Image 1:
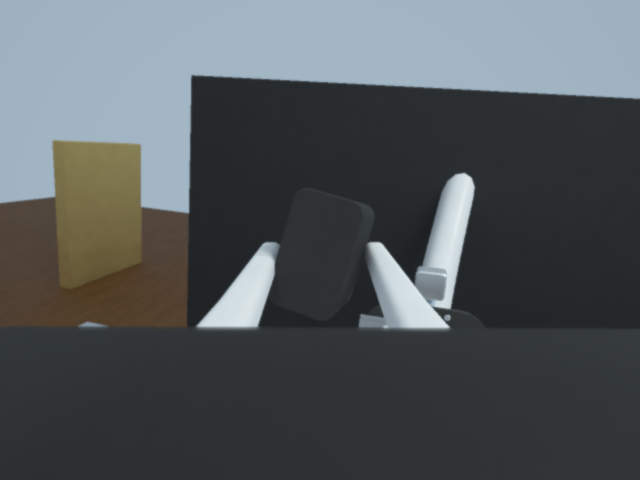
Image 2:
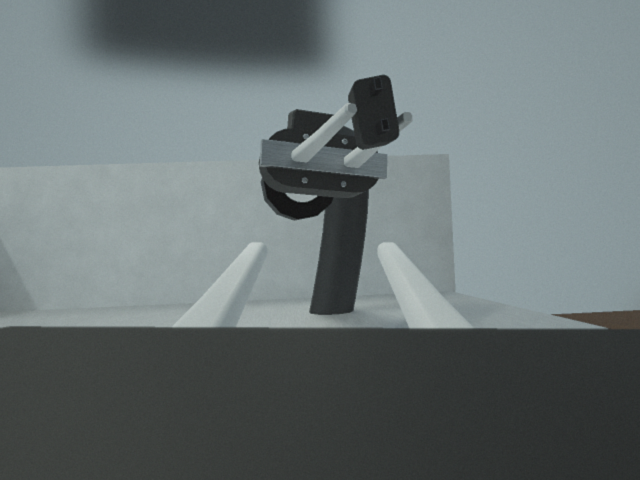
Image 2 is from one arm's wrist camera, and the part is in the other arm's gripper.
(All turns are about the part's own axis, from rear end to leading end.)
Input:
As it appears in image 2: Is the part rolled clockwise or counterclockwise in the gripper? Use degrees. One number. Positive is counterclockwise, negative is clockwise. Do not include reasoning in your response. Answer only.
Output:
16
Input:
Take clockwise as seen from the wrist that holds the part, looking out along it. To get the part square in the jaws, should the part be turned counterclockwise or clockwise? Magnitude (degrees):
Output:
counterclockwise, 16°
